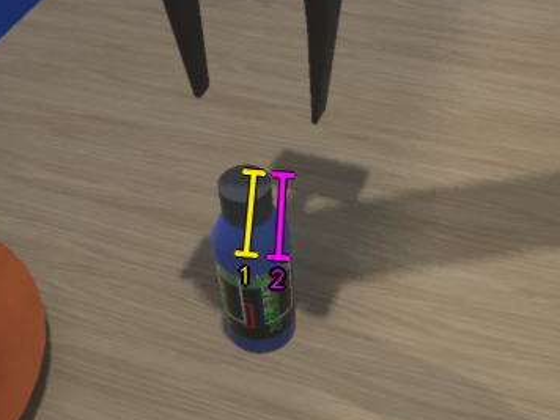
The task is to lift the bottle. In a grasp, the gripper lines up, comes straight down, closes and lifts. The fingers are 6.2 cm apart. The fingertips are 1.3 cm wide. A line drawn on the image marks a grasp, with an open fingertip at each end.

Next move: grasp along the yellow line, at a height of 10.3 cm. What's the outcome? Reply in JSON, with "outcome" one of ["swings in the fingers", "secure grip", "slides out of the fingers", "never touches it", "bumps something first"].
{"outcome": "secure grip"}
